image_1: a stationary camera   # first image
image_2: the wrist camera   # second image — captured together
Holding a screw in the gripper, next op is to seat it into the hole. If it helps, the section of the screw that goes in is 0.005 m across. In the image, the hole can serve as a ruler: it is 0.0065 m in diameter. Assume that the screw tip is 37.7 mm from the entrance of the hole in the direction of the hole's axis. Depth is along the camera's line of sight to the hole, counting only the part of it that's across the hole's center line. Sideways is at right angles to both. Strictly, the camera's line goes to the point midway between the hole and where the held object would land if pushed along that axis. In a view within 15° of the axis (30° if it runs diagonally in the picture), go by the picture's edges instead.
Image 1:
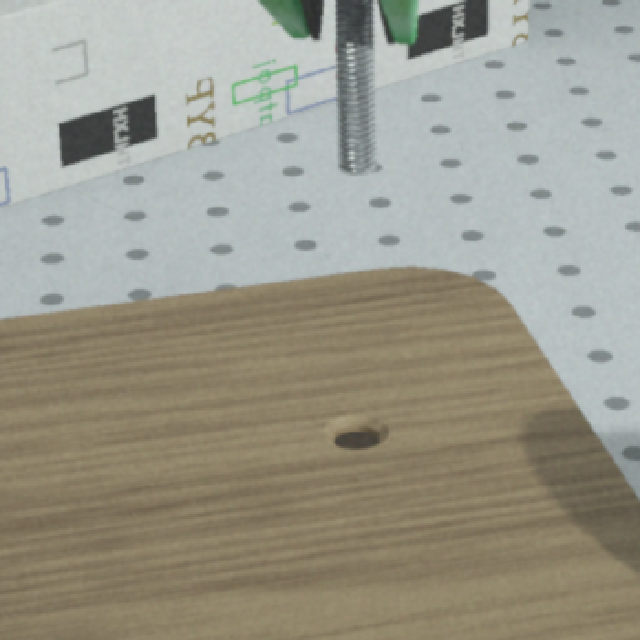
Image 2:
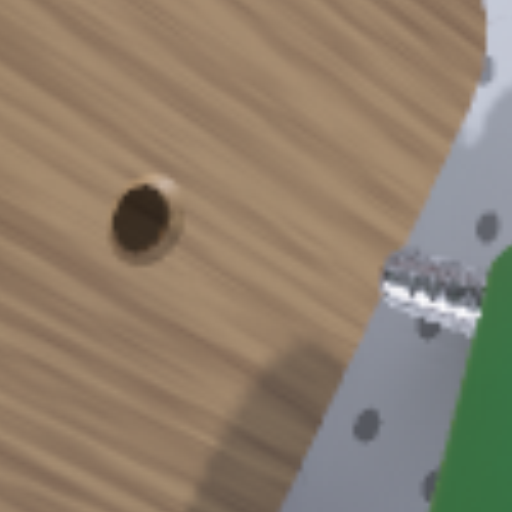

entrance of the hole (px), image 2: (146, 220)
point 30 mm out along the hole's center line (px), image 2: (321, 284)
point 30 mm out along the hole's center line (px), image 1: (353, 233)

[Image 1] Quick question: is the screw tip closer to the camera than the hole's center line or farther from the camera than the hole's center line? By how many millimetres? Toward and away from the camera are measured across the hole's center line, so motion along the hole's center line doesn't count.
farther, 3.2 mm

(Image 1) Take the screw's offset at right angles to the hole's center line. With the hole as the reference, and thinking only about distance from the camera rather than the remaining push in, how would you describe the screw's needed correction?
Closer to the camera
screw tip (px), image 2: (401, 276)
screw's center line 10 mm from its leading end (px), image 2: (478, 302)
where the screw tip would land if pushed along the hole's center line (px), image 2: (170, 198)

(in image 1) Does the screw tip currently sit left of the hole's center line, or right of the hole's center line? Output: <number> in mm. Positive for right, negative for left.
0.5
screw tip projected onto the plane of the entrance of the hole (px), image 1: (359, 419)
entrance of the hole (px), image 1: (356, 432)
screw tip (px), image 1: (357, 168)

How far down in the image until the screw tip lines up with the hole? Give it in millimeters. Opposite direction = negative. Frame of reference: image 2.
2.7

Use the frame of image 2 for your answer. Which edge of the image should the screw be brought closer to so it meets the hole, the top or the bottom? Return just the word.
bottom
